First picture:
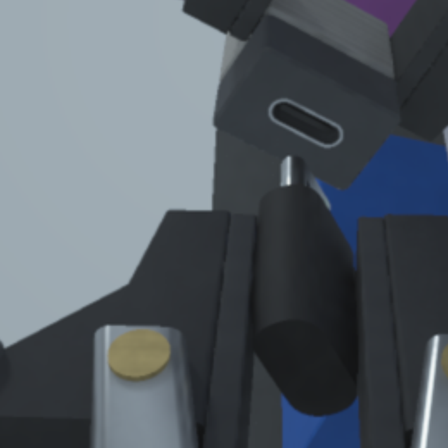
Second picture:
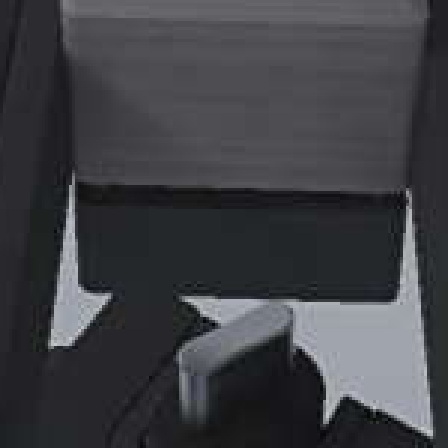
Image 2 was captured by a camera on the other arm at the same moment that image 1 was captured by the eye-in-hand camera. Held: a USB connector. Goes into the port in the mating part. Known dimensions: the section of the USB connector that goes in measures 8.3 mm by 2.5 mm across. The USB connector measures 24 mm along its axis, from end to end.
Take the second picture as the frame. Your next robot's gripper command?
Roll the USB connector 34° anticlockwise, as seen from its tail end. Then push it straight in.

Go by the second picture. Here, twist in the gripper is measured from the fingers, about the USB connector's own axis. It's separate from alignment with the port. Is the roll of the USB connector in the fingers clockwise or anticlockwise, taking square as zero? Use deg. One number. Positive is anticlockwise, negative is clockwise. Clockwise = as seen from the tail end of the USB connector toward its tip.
+26

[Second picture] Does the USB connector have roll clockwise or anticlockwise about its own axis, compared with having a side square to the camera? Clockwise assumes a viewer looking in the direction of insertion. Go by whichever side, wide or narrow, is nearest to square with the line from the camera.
Clockwise

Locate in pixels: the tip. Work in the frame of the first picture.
[306, 185]

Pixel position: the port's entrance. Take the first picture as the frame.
[306, 123]

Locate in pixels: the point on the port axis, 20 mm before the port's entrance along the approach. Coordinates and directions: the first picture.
[305, 240]

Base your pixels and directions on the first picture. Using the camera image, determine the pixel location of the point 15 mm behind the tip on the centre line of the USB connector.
[306, 289]

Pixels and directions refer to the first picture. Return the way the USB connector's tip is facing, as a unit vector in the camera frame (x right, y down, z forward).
[0.03, -0.48, 0.88]

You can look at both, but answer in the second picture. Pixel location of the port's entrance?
[239, 213]

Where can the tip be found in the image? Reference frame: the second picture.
[236, 335]

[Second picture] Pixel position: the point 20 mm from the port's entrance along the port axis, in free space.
[235, 411]

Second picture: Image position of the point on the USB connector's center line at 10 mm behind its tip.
[236, 427]

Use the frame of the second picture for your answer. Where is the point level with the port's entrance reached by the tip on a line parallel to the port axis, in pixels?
[239, 215]

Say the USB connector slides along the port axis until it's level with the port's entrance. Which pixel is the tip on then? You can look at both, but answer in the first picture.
[306, 122]
